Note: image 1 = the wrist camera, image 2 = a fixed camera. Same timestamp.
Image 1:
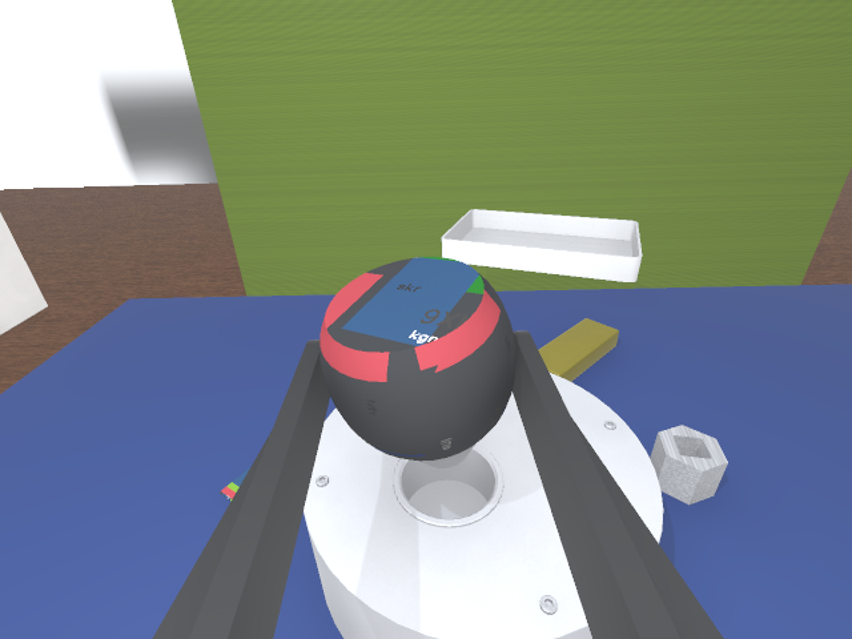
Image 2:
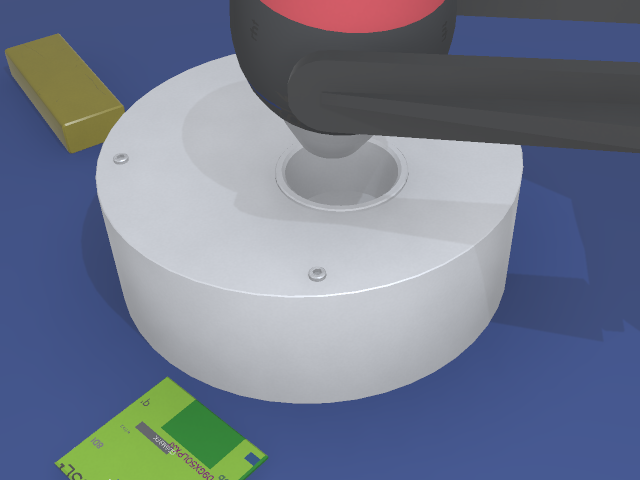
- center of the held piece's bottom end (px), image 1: [444, 444]
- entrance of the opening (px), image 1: [447, 475]
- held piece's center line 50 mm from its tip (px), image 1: [415, 340]
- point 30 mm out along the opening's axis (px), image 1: [447, 414]
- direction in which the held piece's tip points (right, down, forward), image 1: [0.20, 0.79, 0.58]
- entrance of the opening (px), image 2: [341, 167]
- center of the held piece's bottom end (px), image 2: [330, 134]
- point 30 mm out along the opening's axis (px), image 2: [339, 83]
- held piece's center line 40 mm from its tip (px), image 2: [341, 26]
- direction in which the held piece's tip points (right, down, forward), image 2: [-0.06, 0.61, 0.79]
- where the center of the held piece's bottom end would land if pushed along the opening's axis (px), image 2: [331, 168]
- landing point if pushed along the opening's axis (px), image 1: [445, 469]
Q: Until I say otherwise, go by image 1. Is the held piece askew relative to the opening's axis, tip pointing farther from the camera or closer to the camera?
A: farther
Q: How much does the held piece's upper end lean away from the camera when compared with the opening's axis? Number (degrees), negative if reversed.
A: -7
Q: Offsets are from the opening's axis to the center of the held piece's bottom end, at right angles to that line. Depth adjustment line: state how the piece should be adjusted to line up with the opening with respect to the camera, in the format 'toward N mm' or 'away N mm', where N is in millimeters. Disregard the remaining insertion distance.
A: toward 3 mm
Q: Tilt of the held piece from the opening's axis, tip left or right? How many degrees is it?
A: right, 10°
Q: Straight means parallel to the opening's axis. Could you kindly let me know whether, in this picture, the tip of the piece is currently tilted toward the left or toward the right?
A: The tip is tilted toward the right.
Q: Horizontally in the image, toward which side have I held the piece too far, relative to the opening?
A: The left.
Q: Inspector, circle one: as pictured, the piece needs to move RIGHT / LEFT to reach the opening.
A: Right
